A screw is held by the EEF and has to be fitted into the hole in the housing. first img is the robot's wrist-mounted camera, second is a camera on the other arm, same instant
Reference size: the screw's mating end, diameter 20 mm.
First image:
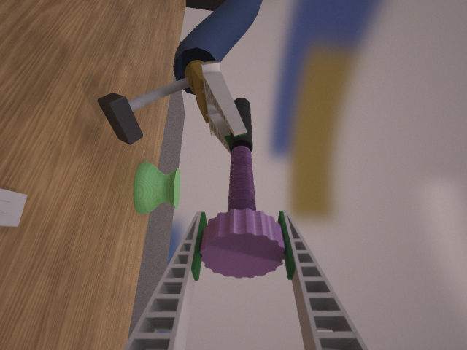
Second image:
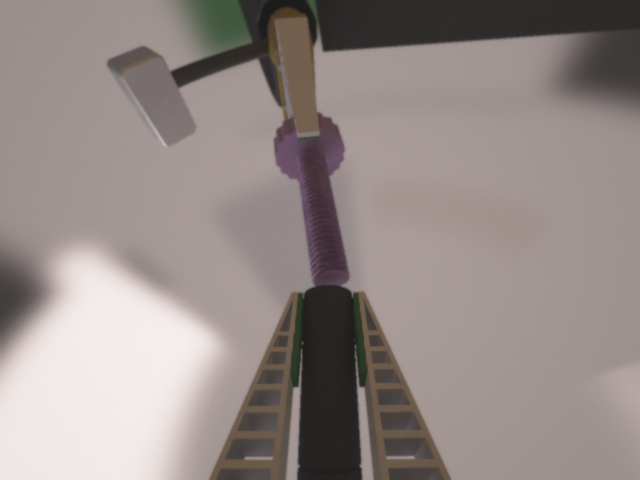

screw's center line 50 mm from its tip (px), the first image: (241, 188)
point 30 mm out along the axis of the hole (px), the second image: (327, 241)
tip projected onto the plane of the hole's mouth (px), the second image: (331, 293)
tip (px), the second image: (331, 281)
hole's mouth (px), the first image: (241, 148)
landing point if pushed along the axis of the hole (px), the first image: (241, 149)
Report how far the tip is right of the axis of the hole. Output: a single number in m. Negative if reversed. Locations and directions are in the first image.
0.000
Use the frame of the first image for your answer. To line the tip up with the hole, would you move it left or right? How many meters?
0.000 m
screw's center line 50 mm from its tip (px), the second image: (318, 204)
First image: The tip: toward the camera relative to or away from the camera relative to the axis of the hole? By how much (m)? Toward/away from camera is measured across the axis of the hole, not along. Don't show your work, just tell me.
away, 0.002 m
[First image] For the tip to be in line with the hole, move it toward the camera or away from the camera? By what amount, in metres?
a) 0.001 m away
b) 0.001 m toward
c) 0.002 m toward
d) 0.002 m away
c
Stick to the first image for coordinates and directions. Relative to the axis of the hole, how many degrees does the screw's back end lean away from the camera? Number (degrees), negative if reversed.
-8
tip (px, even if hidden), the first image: (241, 153)
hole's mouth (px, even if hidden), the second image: (328, 293)
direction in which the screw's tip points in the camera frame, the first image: [0.00, -0.62, 0.78]
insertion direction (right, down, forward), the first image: [0.01, -0.73, 0.69]
